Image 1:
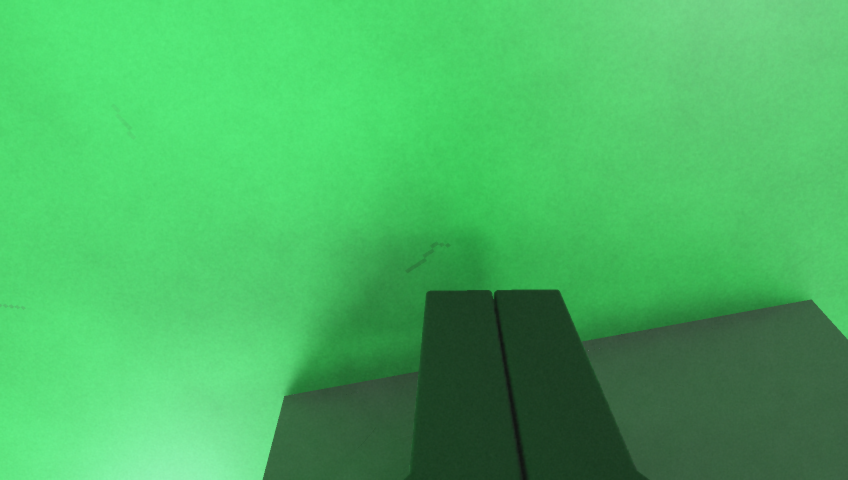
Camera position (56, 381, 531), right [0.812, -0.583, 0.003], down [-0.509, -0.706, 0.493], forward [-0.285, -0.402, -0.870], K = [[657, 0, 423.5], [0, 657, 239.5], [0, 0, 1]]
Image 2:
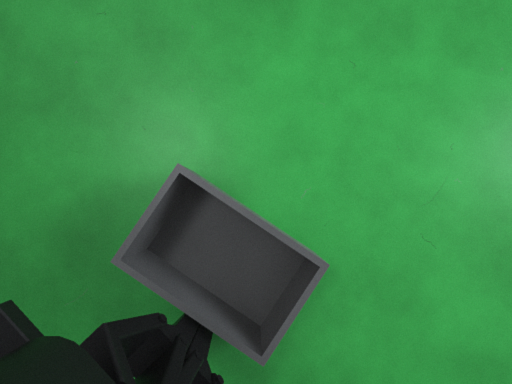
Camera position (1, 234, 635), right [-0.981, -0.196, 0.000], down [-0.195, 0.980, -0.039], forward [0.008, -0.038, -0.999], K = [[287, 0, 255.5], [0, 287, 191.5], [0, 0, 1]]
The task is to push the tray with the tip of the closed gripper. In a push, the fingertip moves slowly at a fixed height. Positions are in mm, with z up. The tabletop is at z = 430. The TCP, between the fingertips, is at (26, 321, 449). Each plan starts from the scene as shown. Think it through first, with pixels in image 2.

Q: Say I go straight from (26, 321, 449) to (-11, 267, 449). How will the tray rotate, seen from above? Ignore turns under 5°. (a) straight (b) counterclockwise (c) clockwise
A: Center of mass: (225, 255)
Path: (190, 329) to (264, 258)
Looking along the push, its line passes 19 mm right of the center of mass.
Pushing on the right turns it counterclockwise.
Answer: b

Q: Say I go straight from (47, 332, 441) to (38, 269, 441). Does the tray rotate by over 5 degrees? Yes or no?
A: Center of mass: (225, 255)
Path: (159, 335) to (191, 244)
Looking along the push, its line passes 24 mm left of the center of mass.
Pushing on the left turns it clockwise.
Answer: Yes

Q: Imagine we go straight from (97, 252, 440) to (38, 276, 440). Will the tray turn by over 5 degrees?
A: Center of mass: (225, 255)
Path: (111, 201) to (189, 254)
Looking along the push, its line passes 14 mm right of the center of mass.
Pushing on the right turns it counterclockwise.
Answer: Yes
